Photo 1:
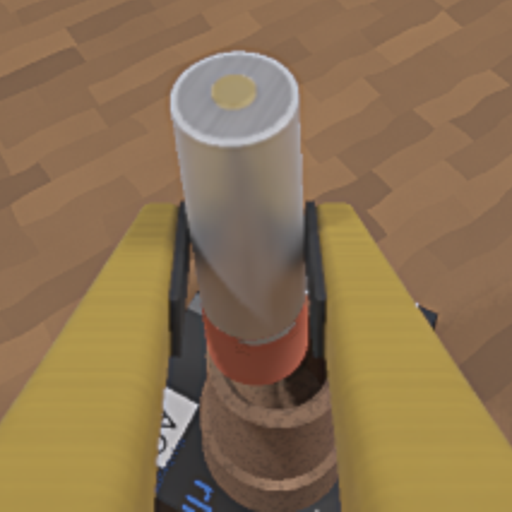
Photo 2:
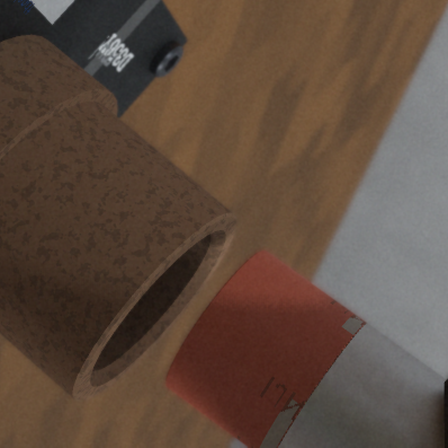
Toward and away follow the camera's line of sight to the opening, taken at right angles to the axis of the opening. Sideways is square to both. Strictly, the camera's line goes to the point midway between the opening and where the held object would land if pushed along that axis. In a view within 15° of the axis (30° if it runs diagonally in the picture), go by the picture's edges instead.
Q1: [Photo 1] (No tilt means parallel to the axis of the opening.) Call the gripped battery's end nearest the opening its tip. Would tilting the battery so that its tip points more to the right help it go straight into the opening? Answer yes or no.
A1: no
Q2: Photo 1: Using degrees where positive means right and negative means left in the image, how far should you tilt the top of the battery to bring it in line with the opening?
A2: 4°
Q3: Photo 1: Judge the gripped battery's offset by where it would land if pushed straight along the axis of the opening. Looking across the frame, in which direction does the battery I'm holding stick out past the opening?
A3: To the left.
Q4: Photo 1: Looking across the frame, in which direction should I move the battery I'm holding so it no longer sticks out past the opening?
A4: To the right.
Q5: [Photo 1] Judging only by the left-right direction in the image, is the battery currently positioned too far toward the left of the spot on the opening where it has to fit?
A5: Yes
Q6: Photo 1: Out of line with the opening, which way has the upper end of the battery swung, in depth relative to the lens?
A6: Away from the lens
